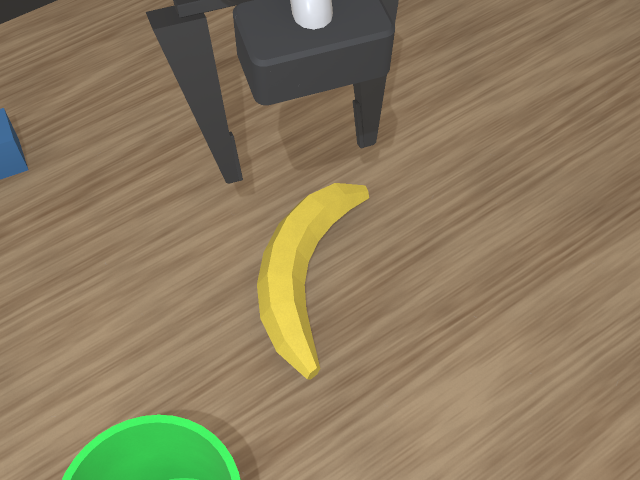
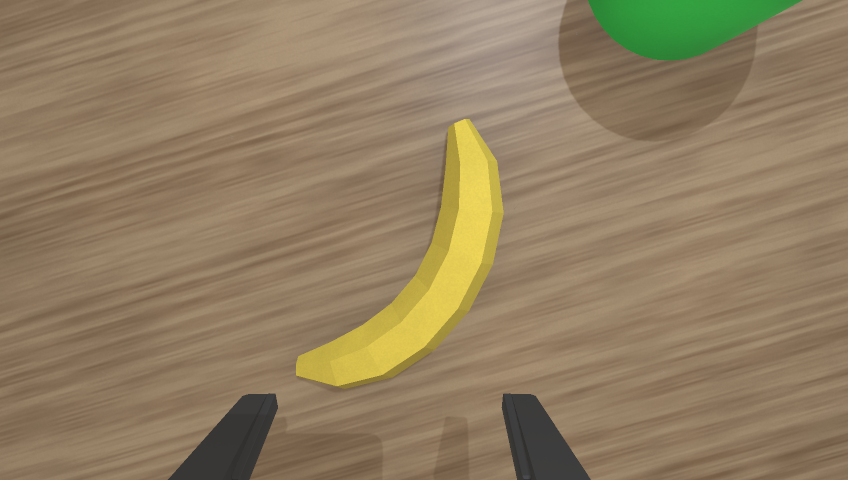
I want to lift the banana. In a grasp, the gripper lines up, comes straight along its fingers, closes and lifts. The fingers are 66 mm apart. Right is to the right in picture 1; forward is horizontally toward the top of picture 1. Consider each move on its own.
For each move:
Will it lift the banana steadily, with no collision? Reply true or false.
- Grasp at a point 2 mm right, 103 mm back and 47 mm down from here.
false
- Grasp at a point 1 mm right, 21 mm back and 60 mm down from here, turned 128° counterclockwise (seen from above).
true
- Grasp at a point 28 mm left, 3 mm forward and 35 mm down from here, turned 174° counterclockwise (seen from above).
false
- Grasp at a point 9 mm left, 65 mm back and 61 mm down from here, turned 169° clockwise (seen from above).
true
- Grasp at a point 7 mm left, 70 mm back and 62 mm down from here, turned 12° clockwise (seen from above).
true
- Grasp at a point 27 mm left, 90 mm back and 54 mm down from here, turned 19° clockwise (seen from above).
false
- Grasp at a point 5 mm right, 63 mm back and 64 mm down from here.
true
